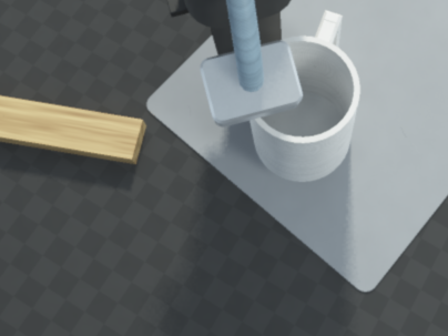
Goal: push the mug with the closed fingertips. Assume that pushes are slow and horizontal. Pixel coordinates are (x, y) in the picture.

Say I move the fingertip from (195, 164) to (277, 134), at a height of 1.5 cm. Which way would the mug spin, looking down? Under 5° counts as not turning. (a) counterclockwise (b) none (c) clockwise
b
